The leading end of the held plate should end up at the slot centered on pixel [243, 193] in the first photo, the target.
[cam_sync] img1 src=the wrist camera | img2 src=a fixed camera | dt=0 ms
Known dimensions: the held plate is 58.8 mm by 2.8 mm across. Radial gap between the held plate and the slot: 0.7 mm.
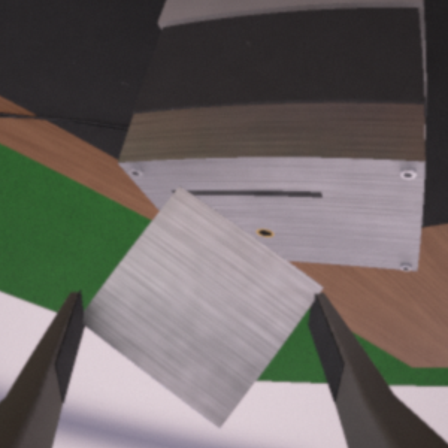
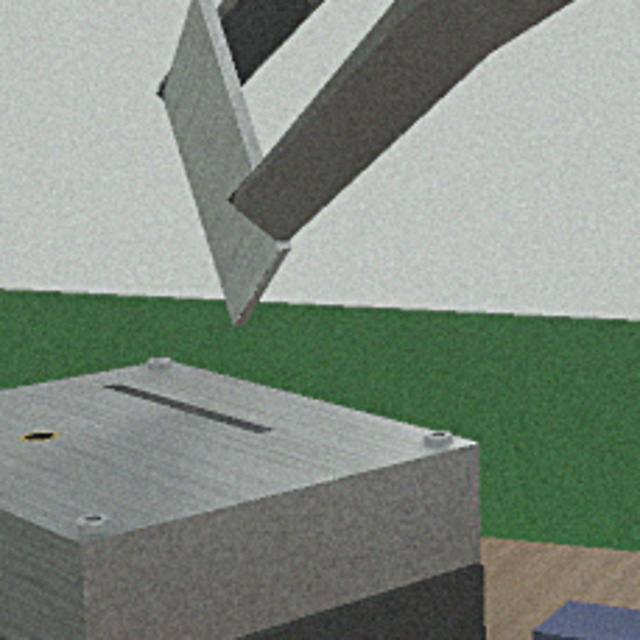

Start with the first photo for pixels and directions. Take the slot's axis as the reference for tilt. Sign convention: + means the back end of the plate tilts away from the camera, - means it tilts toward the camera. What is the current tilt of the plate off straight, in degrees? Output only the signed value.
+10
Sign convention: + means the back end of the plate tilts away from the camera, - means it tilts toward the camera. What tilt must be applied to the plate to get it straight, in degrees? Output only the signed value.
-10
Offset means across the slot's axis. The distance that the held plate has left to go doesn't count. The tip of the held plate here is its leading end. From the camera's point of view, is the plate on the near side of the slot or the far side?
The near side.
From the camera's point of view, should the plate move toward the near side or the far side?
Toward the far side.
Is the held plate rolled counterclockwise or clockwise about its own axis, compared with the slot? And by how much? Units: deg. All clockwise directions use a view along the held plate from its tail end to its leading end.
clockwise, 22°
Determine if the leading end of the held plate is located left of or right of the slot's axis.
right
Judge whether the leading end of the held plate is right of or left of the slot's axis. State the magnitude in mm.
right, 5 mm
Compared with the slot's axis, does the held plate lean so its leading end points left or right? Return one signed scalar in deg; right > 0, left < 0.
25
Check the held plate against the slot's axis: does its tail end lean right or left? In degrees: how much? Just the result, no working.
left, 25°
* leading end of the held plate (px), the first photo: [250, 235]
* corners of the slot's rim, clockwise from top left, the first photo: [170, 190], [321, 191], [322, 197], [175, 195]
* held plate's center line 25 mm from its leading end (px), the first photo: [205, 295]
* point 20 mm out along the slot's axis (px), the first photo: [234, 239]
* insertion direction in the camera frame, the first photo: [0.21, -0.95, 0.23]
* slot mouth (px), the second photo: [184, 407]
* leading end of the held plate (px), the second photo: [261, 290]
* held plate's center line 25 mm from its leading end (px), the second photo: [226, 180]
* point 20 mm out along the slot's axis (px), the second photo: [179, 314]
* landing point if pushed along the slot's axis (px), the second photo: [265, 404]
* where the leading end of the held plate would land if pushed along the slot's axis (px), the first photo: [262, 173]
